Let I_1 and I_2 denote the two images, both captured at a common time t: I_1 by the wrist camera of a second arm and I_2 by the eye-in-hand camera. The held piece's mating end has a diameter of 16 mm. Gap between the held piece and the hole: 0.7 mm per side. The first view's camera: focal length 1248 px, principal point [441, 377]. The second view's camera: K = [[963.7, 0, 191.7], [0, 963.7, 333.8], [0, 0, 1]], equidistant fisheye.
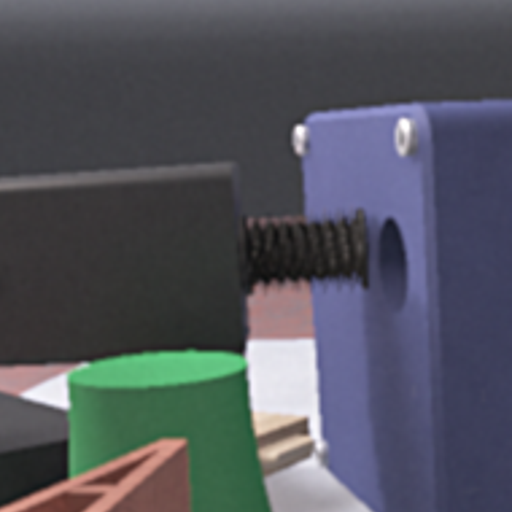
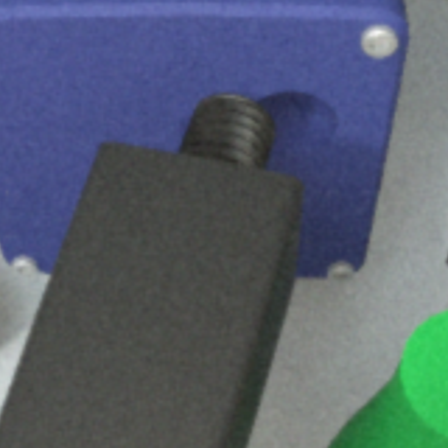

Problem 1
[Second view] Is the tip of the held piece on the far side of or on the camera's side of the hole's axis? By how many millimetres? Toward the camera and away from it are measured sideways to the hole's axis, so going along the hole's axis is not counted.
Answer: camera's side, 2.6 mm
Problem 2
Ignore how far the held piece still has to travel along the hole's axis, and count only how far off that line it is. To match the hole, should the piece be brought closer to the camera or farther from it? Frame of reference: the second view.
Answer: Farther
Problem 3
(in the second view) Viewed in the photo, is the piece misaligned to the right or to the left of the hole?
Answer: Left
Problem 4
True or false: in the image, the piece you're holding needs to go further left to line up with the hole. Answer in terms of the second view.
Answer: False
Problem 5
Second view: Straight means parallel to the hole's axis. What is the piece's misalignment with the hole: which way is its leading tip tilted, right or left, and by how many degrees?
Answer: Right, 13 degrees
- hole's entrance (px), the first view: [392, 265]
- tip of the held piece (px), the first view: [366, 248]
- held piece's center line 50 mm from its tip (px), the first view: [91, 263]
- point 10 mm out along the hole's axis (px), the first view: [339, 269]
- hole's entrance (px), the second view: [290, 123]
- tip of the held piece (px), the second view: [235, 121]
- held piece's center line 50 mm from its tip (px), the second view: [156, 358]
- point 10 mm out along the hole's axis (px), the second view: [291, 165]
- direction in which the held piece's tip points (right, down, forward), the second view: [0.26, -0.85, 0.46]
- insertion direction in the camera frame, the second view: [0.04, -0.87, 0.49]
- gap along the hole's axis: 1.8 mm
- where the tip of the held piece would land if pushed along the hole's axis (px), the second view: [235, 114]
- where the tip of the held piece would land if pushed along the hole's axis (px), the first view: [375, 247]
